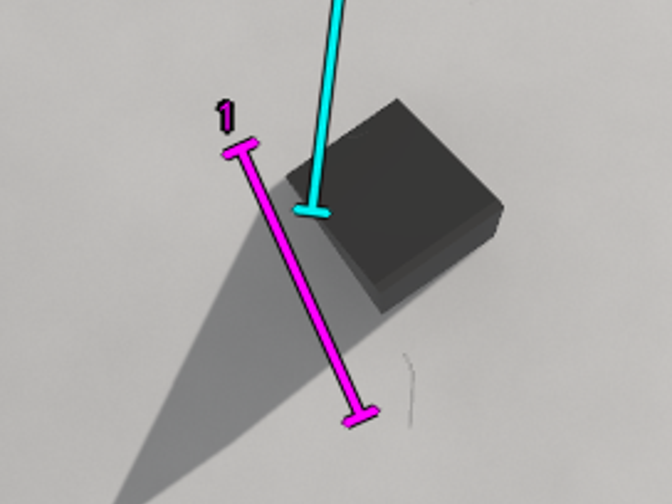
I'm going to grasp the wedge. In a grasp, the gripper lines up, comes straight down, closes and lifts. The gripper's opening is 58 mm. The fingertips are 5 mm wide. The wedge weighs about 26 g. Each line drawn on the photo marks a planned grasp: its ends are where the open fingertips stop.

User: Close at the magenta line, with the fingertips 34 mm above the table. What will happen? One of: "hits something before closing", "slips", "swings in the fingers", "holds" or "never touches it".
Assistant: never touches it
